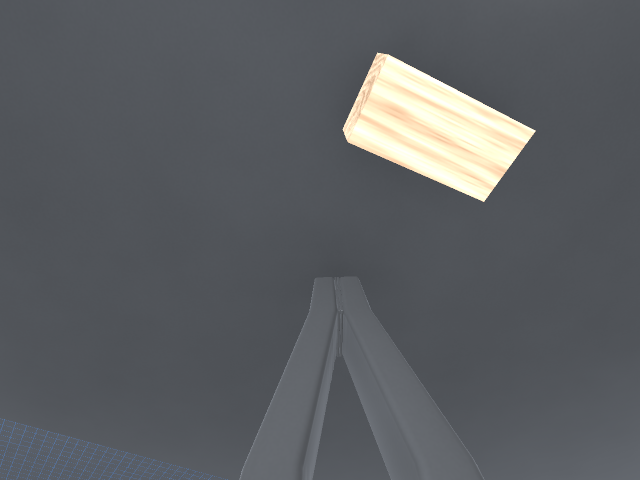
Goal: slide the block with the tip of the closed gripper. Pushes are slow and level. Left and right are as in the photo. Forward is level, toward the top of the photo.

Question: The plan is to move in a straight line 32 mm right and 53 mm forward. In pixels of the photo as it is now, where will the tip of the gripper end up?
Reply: (447, 159)

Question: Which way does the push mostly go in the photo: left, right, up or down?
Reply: up

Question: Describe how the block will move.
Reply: It slides, and turns counterclockwise by about 25° (seen from above).
